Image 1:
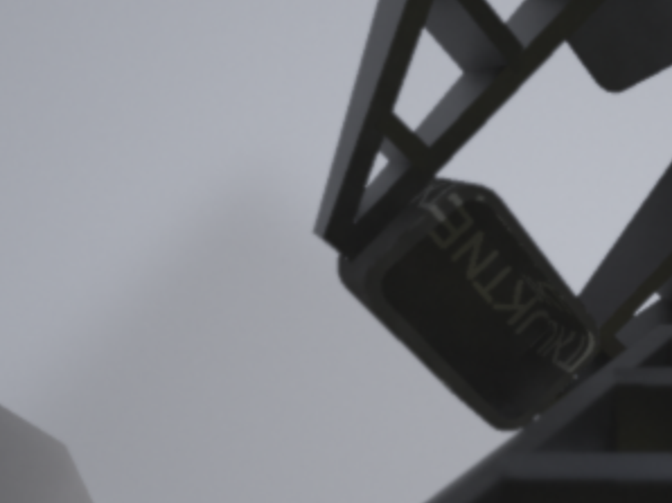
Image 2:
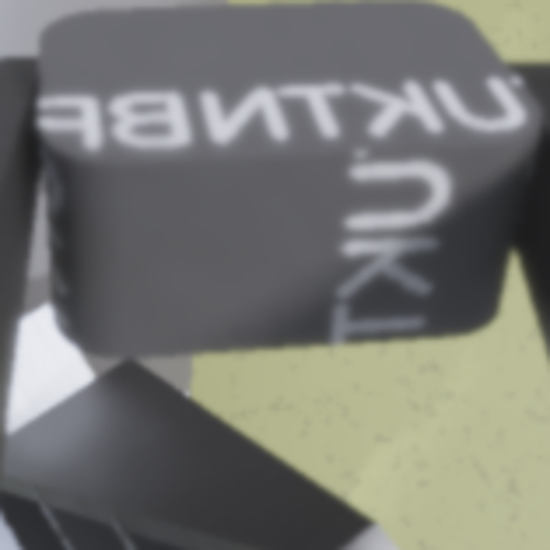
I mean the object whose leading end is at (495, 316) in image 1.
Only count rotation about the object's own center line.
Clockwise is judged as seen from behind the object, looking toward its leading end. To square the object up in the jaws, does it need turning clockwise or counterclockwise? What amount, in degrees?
clockwise, 7°
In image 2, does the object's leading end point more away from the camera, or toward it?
away
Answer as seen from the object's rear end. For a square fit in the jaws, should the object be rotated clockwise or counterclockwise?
clockwise
